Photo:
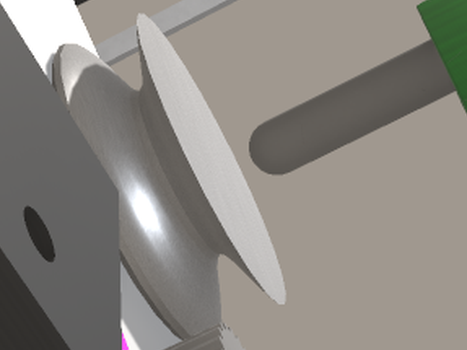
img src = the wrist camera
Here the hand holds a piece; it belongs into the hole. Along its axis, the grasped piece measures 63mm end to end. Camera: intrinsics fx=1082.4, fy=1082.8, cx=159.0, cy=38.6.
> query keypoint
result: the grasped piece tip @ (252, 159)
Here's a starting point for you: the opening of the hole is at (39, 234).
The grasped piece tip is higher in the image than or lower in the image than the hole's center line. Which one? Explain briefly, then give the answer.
Tip at (252, 159), hole at (39, 234)
Gap along the axis ≈ 36.7 mm
Pushed straight in, it lands at (50, 258)
Its miss has a component of 27.0 px down in the image
Scale that way ≈ 6.2 px/mm
Offset = 27.0 / 6.2 = 4.4 mm
So: lower
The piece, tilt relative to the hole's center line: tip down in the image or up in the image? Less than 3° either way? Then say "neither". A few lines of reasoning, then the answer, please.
Tip at (252, 159)
30 mm back along its center line: (425, 73)
If it were straight, that would be at (425, 73)
The difference has a component of 0.0 px up in the image
At about 6.54 px/mm, that's 0.0 / 6.54 = 0.0 mm
Its tail end leans asin(0.0 / 30) = 0° that way
So: neither
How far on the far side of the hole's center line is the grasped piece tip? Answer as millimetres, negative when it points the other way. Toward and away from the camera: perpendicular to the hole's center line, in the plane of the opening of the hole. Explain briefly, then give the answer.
Tip at (252, 159), hole at (39, 234)
Gap along the axis ≈ 36.7 mm
Pushed straight in, it lands at (50, 258)
Its miss has a component of 0.4 px towards the camera
Scale that way ≈ 1.88 px/mm
Offset = 0.4 / 1.88 = 0.2 mm
So: -0.2
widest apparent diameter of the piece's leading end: 26 px
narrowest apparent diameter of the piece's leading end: 3 px
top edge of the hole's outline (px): (26, 206)
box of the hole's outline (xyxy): [23, 206, 54, 262]
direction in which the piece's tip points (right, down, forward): [-0.88, 0.45, 0.13]
